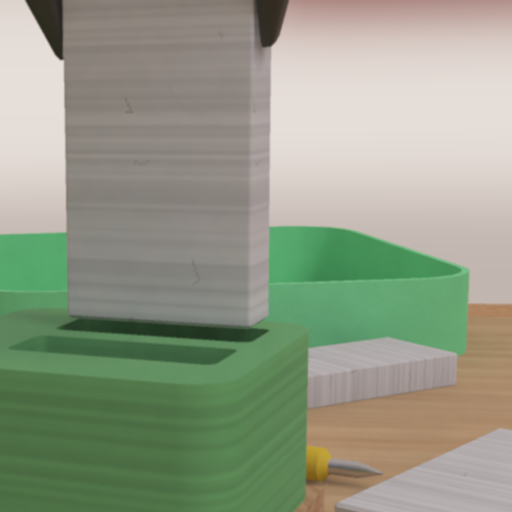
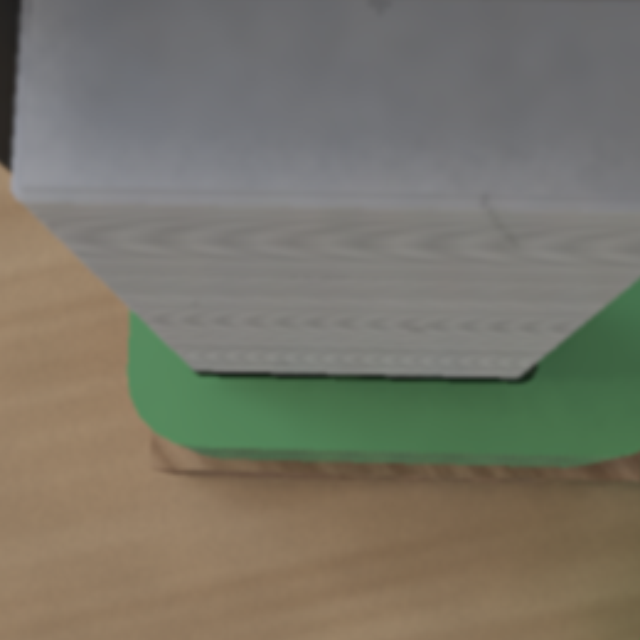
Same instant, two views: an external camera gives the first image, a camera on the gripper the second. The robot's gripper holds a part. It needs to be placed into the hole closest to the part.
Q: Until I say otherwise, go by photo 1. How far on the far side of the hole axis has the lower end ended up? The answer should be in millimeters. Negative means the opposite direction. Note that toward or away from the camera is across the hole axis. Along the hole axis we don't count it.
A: 0.5

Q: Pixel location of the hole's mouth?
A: (161, 329)

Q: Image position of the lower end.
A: (166, 318)

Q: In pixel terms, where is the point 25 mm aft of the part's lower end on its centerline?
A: (166, 168)

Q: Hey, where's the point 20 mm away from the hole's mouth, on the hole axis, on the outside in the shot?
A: (161, 210)

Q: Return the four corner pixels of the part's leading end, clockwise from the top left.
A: (71, 317), (92, 309), (264, 319), (248, 329)

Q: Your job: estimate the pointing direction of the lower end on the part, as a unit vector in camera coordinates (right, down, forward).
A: [0.02, 0.98, 0.20]

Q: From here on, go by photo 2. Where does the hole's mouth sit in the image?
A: (362, 317)

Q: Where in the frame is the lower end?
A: (356, 322)

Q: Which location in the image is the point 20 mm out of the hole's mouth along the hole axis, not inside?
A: (365, 285)

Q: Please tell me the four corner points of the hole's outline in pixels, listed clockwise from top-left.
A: (192, 252), (537, 258), (537, 384), (187, 376)

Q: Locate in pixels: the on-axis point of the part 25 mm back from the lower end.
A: (358, 281)

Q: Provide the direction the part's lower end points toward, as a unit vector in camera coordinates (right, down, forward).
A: [0.03, 0.17, 0.98]

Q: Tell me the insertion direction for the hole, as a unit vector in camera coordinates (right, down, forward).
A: [0.04, 0.17, 0.98]

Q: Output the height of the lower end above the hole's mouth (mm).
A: 1.7 mm

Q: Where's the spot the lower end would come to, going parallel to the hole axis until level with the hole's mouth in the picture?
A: (356, 324)

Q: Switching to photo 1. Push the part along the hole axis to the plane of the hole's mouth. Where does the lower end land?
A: (166, 328)

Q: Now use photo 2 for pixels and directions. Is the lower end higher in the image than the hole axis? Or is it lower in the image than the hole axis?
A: lower

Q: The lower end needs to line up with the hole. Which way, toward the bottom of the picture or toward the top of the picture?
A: up

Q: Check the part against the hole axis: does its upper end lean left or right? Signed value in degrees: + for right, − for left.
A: 0.1

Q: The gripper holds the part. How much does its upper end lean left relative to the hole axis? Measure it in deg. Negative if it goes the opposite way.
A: -0.1

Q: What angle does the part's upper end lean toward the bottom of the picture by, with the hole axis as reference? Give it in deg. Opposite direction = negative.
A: 0.0
